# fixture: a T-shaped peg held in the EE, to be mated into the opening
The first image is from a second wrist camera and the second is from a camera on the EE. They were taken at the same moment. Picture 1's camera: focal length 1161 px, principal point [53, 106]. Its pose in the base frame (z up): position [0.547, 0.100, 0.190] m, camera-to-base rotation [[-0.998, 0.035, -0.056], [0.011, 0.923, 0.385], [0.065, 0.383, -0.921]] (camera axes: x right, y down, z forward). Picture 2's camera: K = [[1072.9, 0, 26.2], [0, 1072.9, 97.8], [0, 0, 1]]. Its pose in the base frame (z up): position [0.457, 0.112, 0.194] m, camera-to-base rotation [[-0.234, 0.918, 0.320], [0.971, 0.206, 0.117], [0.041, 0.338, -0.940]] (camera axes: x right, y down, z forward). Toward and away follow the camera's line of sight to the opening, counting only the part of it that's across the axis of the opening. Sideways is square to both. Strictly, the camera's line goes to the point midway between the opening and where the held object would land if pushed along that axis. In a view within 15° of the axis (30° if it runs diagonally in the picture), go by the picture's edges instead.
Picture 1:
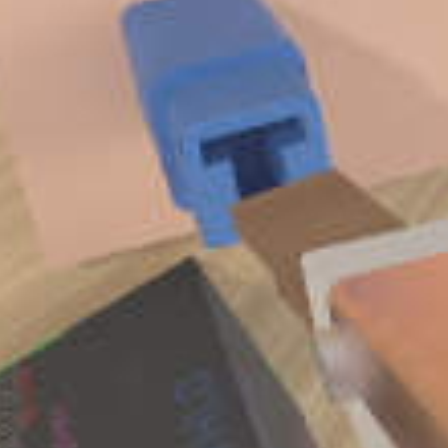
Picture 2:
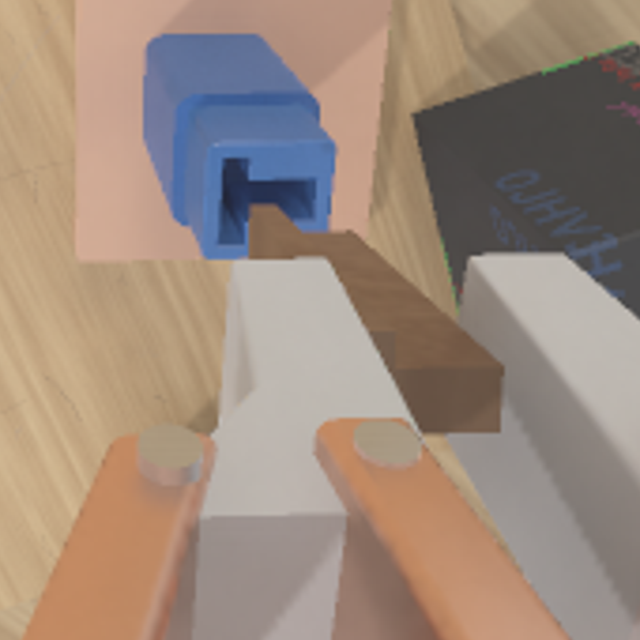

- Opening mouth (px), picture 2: [268, 201]
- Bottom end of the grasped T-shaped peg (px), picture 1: [291, 235]
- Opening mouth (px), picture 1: [260, 175]
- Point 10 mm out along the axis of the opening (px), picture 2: [287, 233]
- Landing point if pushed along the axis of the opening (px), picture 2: [268, 202]
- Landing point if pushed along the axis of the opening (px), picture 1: [260, 175]
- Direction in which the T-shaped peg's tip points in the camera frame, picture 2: [-0.02, -0.16, 0.99]
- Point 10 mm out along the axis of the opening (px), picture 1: [279, 211]
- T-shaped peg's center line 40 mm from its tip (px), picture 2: [417, 388]
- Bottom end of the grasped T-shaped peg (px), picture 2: [300, 255]

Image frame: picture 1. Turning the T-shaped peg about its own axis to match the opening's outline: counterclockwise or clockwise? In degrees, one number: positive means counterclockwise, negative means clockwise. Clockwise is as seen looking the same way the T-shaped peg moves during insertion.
0
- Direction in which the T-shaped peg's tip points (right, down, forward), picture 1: [-0.23, -0.31, 0.92]

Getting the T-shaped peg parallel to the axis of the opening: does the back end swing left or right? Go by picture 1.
Left

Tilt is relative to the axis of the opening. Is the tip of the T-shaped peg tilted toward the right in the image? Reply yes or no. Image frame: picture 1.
no
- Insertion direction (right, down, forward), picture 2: [-0.04, -0.34, 0.94]
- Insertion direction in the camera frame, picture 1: [-0.07, -0.38, 0.92]
